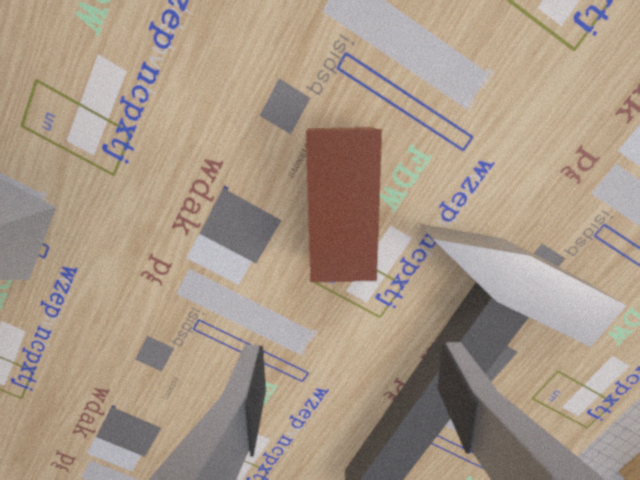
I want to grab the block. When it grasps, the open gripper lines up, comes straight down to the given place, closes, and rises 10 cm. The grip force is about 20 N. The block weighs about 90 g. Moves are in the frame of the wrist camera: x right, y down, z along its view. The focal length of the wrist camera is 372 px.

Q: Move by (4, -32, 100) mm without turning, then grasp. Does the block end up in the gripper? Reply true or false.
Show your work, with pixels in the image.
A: Open fingertips: (296, 256) and (391, 255)
Their height above the table: 9 mm
Way in: clear.
The fingers overlap it by 27 mm from their tips.
Width at the pads: 35 mm
Once gripped, the pads press on it head-on.
Weight: about 90 g
Center of mass: (341, 202), 35 mm horizontally from the middle of where it's gripped
The pads can hold that.
Answer: true

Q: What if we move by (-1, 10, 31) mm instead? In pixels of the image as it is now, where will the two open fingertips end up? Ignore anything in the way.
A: (274, 366) and (413, 364)

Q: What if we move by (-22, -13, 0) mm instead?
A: (198, 328) and (373, 326)
